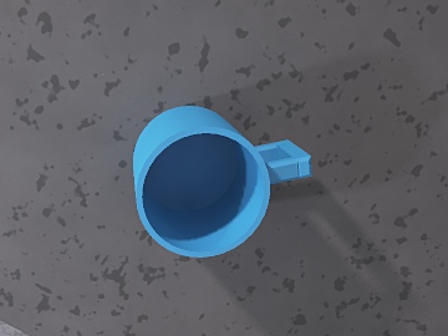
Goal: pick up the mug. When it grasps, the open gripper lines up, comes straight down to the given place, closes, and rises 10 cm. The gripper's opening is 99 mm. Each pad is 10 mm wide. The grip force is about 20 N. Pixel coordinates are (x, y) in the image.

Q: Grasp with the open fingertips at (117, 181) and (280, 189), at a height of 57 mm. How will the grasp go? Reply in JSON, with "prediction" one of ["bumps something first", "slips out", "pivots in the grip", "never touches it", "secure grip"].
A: {"prediction": "secure grip"}
